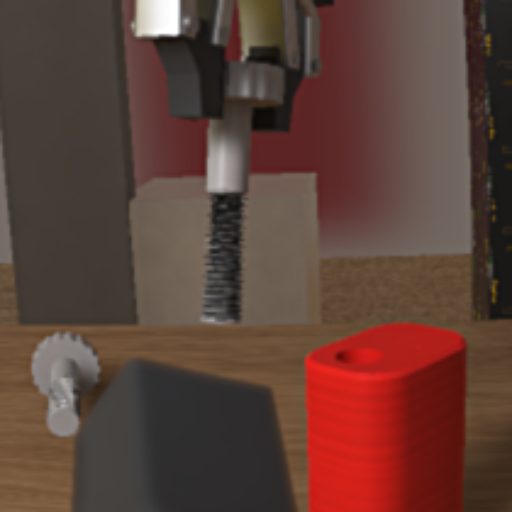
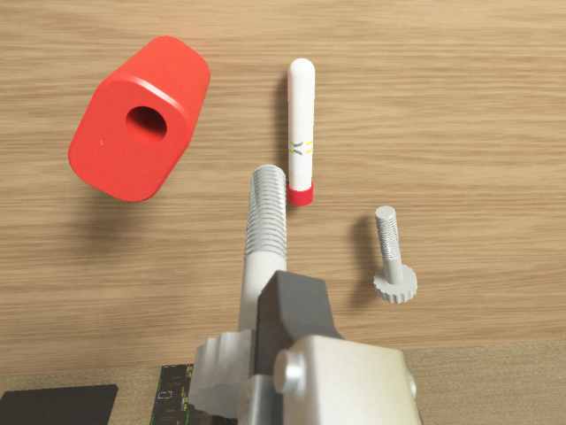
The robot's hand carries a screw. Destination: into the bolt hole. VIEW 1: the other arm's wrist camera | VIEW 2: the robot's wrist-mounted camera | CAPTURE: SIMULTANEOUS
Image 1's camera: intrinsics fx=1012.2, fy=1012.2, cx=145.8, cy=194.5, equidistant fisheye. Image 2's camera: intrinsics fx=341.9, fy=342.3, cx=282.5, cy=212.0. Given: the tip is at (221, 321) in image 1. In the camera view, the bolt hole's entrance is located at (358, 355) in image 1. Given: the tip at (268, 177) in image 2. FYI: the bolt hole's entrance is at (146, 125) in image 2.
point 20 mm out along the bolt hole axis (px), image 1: (357, 279)
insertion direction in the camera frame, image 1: [0.07, 0.99, 0.15]
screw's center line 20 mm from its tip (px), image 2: (266, 220)
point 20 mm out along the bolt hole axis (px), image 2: (128, 154)
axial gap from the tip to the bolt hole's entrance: 4.6 mm
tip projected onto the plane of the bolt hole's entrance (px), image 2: (268, 170)
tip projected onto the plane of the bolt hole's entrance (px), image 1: (222, 337)
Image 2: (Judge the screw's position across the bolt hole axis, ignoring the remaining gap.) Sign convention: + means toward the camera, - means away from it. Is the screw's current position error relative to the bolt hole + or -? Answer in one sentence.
The error is -.
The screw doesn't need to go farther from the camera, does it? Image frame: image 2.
No, it doesn't.
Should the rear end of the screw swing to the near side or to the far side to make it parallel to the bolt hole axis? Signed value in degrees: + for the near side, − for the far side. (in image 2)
11
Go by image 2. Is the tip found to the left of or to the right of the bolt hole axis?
right
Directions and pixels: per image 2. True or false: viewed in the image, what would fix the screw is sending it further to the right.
False
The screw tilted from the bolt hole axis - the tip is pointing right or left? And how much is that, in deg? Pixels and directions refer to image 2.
right, 1 degree
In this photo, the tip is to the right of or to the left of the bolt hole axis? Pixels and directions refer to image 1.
left
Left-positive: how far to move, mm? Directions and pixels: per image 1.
-36.1 mm
